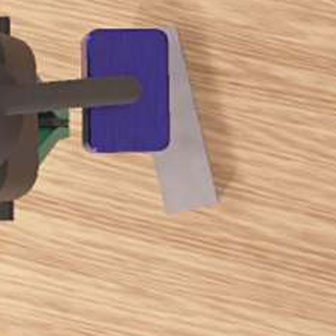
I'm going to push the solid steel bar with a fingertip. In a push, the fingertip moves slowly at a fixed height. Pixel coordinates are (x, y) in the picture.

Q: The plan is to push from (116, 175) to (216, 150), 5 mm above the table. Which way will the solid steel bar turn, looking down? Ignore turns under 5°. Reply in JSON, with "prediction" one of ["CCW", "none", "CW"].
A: {"prediction": "CCW"}
